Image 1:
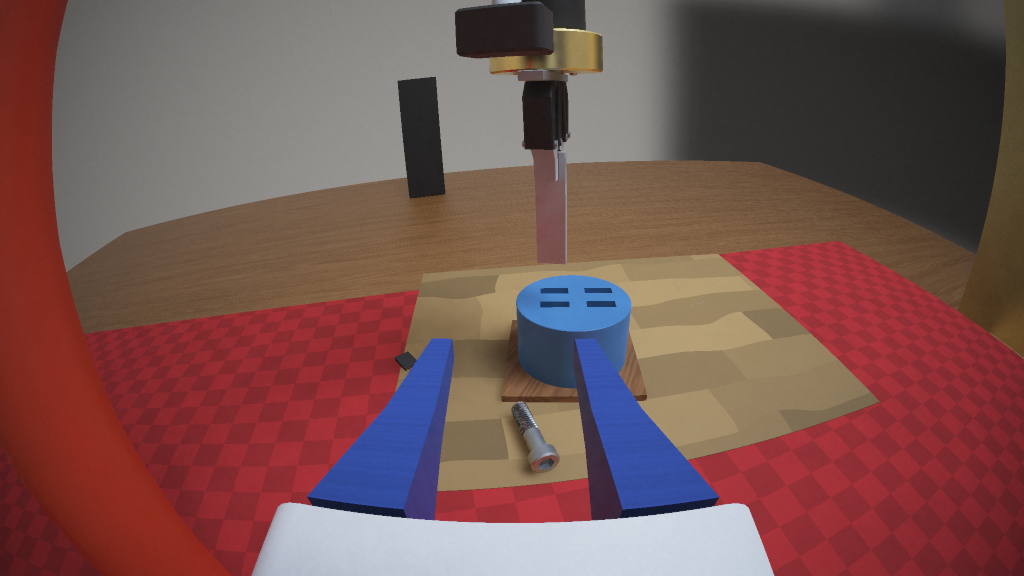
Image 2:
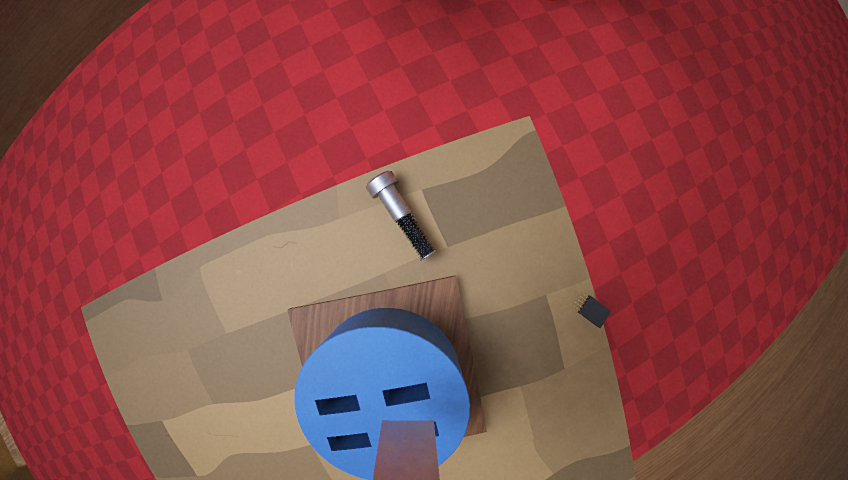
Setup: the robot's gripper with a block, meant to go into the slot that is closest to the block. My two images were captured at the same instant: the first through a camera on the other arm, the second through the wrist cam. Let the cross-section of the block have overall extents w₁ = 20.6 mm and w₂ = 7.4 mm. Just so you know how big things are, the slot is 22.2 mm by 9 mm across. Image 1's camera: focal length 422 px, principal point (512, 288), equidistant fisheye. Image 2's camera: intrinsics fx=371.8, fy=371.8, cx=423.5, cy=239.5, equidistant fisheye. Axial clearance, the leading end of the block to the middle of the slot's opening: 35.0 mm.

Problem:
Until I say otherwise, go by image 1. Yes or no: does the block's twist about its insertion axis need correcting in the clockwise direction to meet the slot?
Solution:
No
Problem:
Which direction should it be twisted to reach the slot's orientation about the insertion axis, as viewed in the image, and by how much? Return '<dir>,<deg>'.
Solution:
counterclockwise,12
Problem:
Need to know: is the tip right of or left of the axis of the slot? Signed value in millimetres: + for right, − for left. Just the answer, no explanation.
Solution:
-2
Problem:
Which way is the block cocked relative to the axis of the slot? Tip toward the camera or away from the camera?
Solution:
toward
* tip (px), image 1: (552, 261)
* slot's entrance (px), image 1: (554, 304)
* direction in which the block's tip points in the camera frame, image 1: [0.04, 0.91, 0.40]
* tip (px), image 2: (408, 428)
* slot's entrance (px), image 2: (406, 394)
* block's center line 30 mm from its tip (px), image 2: (406, 473)
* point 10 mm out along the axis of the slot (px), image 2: (405, 403)
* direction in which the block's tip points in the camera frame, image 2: [-0.02, -0.05, 1.00]
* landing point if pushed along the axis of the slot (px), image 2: (410, 394)
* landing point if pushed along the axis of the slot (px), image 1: (552, 304)
